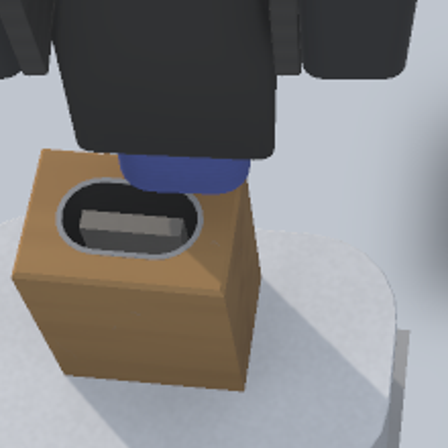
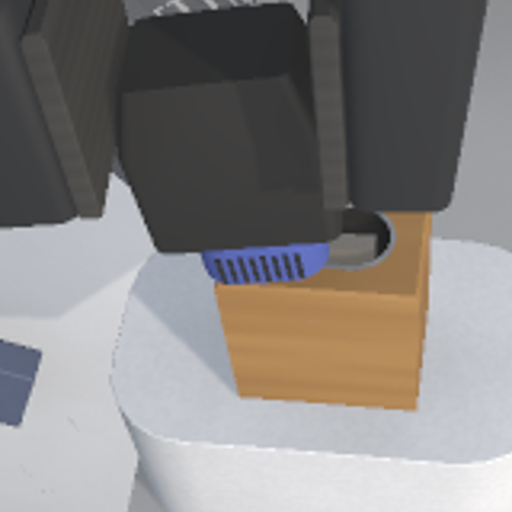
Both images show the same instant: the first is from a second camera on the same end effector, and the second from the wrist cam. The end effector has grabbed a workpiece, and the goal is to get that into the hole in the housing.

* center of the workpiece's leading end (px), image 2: (266, 256)
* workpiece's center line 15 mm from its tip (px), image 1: (172, 37)
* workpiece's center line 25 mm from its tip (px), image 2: (208, 50)
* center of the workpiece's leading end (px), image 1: (185, 164)
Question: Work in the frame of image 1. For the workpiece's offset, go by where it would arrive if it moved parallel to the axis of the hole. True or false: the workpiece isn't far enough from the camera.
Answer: False
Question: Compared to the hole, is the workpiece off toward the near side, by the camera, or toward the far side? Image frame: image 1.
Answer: Toward the far side, 2.5 mm.
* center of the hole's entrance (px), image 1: (129, 218)
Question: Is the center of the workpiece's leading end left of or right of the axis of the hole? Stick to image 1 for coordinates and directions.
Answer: right
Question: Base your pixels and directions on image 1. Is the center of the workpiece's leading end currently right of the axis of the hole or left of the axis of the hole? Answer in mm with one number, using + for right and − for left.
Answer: 5.9
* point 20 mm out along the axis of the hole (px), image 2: (312, 75)
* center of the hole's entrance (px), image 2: (325, 234)
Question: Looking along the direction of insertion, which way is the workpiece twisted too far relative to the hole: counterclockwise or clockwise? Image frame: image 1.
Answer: counterclockwise
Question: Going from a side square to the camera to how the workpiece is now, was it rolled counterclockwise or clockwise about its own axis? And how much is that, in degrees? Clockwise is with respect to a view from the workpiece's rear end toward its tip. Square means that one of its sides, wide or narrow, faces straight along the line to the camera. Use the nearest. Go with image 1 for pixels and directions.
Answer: clockwise, 8 deg
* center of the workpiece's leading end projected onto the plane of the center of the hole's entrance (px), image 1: (188, 179)
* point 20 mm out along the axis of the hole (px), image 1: (76, 54)
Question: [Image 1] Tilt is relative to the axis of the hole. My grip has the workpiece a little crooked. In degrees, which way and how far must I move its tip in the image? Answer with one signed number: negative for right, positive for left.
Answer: -4°
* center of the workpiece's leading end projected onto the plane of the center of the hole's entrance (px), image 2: (269, 270)
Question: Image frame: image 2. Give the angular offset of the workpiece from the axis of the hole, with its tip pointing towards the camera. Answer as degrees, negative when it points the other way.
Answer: 0
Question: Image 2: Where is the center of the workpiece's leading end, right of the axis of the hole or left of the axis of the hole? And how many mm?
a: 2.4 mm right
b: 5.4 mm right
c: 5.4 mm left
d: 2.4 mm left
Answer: c
